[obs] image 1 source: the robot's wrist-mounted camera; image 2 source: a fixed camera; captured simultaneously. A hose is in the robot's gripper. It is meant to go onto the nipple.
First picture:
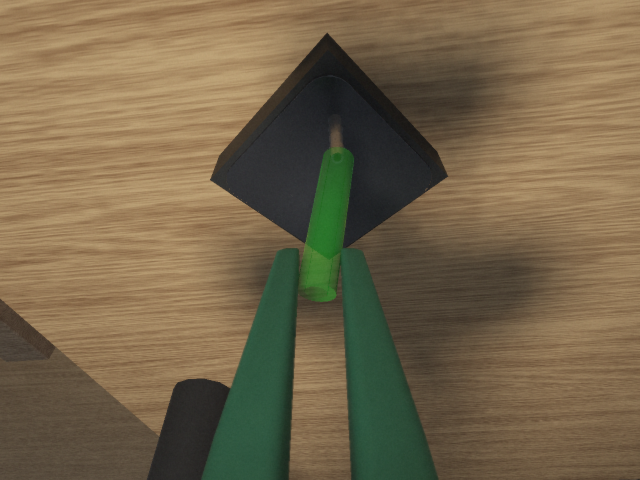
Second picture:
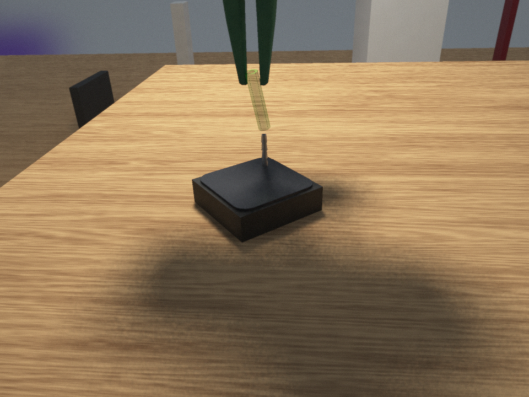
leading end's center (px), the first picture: (338, 158)
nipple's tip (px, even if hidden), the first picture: (337, 158)
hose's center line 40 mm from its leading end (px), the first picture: (318, 276)
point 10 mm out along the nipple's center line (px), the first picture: (338, 176)
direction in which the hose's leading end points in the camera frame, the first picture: [0.14, -0.81, 0.58]
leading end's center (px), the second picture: (264, 128)
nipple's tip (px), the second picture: (263, 134)
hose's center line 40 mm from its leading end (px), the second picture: (252, 77)
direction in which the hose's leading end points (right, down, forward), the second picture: [0.21, 0.77, 0.60]
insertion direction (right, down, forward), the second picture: [0.03, 0.88, 0.48]
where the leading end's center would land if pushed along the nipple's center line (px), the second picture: (264, 133)
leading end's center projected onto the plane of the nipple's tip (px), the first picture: (338, 151)
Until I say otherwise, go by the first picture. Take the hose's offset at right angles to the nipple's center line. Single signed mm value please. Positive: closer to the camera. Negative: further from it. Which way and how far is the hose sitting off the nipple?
2.4
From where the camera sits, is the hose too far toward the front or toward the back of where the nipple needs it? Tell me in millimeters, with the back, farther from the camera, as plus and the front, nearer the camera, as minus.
-2.4 mm
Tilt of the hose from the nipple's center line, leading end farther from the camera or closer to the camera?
closer
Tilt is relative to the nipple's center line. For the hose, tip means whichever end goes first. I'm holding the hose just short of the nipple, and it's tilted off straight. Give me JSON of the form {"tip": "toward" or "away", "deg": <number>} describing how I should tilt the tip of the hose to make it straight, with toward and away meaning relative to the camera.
{"tip": "away", "deg": 10}
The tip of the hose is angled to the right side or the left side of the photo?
It is angled to the right side.
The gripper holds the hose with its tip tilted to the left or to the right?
The tip is tilted to the right.
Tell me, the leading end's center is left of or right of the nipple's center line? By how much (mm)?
right, 0.4 mm
